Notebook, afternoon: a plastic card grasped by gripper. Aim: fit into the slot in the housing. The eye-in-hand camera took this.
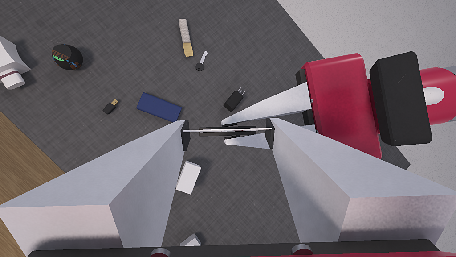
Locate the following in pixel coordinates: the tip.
[227, 131]

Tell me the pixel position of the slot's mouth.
[227, 131]

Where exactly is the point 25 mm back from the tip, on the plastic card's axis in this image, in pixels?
[227, 130]

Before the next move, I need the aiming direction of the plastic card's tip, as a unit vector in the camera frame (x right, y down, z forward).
[0.00, 0.02, 1.00]

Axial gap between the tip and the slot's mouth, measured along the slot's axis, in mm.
Can't tell exactly when looking along the axis: roughly 2 to 25 mm. A side view would settle it.

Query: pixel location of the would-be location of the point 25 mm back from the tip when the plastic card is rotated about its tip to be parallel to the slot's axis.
[227, 130]

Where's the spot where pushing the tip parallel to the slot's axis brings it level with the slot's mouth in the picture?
[227, 131]
